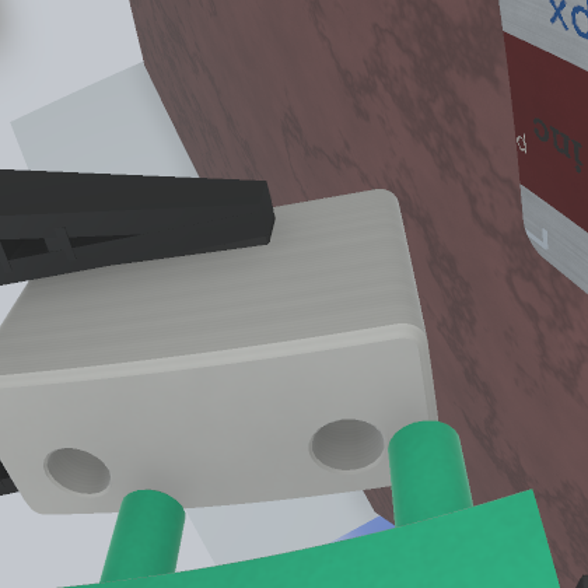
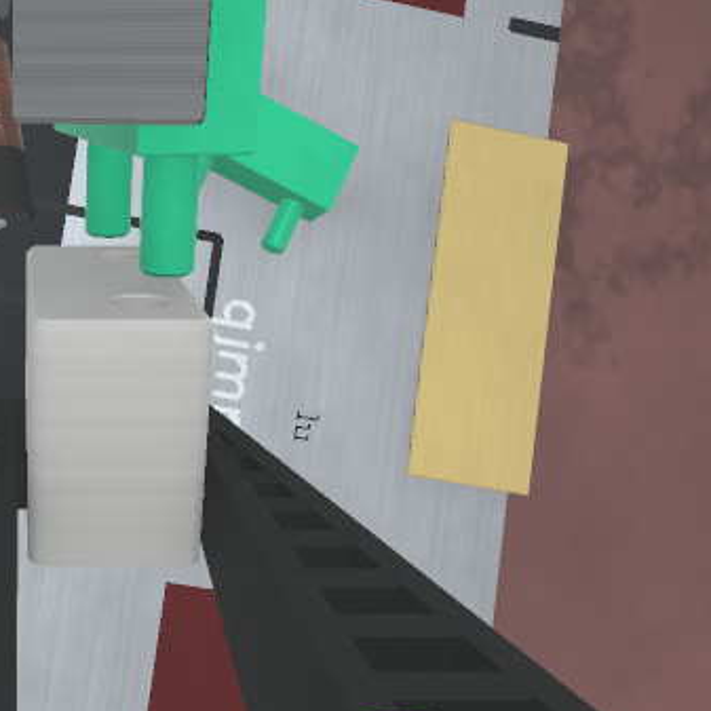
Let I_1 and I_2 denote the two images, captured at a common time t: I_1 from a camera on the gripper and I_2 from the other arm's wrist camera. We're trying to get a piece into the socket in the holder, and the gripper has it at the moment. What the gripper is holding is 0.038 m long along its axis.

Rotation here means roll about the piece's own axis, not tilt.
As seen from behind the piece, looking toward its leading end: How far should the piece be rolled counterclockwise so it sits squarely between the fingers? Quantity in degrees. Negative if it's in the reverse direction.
-25
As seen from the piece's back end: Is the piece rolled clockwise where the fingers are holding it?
No
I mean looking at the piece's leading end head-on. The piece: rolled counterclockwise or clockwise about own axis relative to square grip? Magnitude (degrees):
Clockwise, 25°
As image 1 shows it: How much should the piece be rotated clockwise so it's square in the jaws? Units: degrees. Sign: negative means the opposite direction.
25
